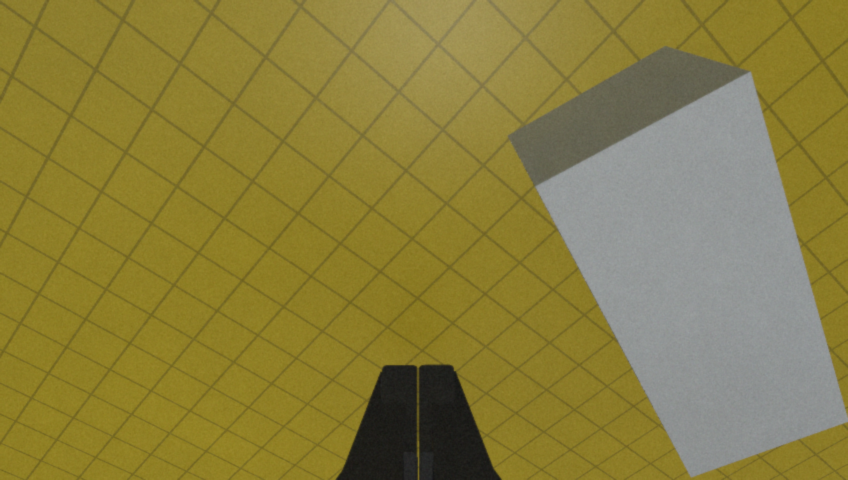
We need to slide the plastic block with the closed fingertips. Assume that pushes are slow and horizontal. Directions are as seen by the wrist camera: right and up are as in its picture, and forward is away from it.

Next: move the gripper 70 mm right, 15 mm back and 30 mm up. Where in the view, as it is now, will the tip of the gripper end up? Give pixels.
(797, 242)

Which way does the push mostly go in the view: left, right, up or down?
right

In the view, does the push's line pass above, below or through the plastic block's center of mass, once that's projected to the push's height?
Below it

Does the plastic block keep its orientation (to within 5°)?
No

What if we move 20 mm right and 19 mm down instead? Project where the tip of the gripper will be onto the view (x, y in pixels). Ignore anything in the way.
(509, 467)

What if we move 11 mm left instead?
(366, 379)

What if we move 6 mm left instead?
(390, 381)
